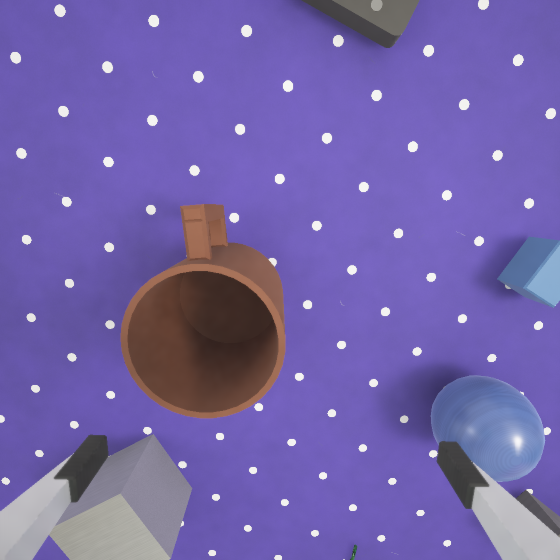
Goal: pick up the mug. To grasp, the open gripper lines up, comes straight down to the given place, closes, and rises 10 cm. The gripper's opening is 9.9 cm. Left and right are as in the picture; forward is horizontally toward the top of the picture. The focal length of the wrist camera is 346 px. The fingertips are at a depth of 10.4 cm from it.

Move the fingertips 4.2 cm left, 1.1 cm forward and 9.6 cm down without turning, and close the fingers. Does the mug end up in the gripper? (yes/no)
yes

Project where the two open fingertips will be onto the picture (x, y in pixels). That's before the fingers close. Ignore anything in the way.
(114, 312) and (289, 316)
